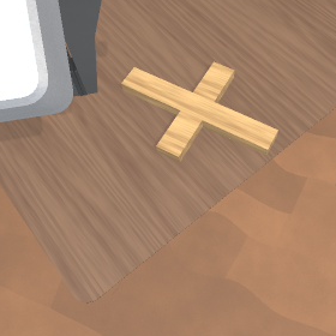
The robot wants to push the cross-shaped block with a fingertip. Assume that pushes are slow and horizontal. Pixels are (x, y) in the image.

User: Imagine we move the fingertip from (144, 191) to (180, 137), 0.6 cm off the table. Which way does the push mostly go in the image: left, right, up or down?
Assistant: up

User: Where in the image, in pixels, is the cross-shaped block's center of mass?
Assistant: (197, 109)

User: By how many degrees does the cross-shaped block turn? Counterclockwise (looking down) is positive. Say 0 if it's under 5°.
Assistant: 0
